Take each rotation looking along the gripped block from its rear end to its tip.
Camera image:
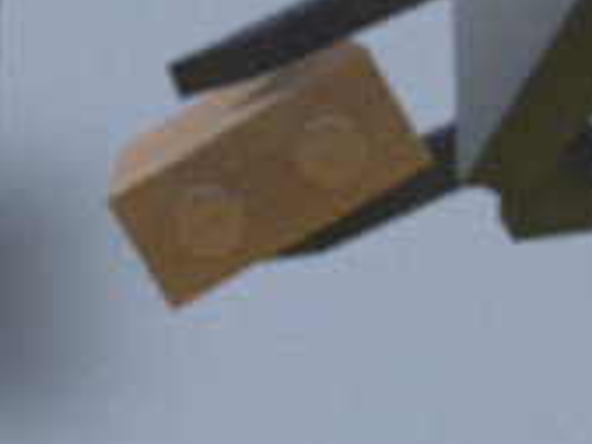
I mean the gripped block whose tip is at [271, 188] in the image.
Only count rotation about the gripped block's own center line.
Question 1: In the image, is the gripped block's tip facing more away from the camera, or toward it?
Toward

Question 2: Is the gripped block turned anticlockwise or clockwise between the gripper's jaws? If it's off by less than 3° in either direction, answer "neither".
Clockwise
